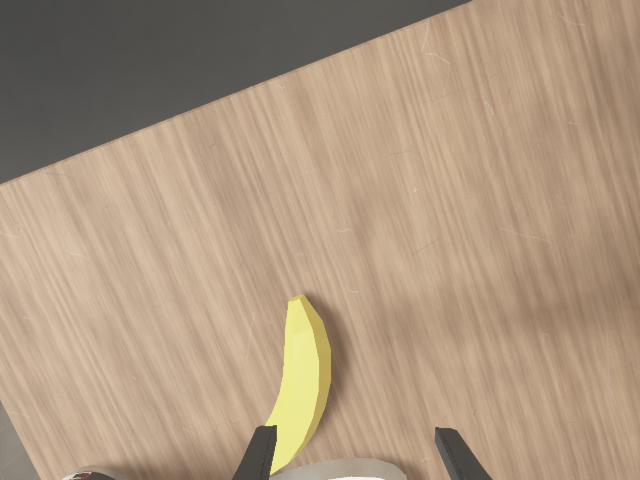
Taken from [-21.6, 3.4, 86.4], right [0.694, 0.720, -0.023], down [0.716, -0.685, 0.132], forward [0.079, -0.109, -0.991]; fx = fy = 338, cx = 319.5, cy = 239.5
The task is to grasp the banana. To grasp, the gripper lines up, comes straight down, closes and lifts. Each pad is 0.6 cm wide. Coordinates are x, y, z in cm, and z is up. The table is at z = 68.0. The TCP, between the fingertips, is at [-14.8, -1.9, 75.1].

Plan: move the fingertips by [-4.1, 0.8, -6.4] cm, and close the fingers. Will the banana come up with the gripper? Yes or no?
No

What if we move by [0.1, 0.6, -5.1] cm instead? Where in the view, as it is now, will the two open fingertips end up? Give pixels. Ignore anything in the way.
[301, 356] and [412, 357]

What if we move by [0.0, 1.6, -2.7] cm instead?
[312, 365] and [443, 366]

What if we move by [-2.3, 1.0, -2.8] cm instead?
[267, 337] and [397, 338]
